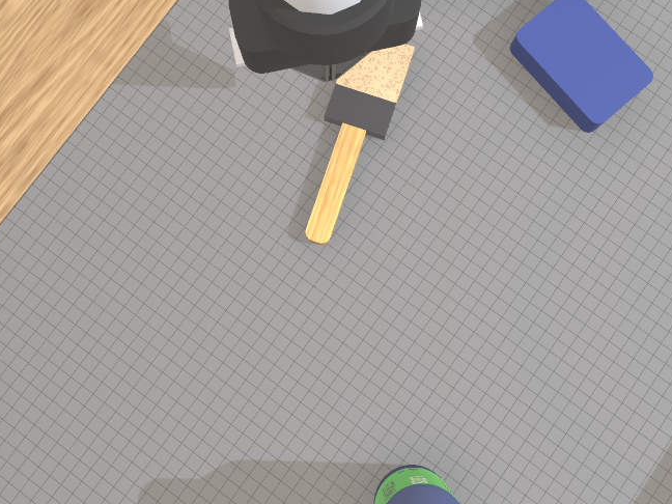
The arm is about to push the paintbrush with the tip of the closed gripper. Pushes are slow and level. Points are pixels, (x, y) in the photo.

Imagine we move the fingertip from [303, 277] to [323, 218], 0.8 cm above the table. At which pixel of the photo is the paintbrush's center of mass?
[357, 121]

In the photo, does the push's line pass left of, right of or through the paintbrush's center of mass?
Through it

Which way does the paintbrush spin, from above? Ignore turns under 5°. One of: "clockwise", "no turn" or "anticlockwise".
no turn
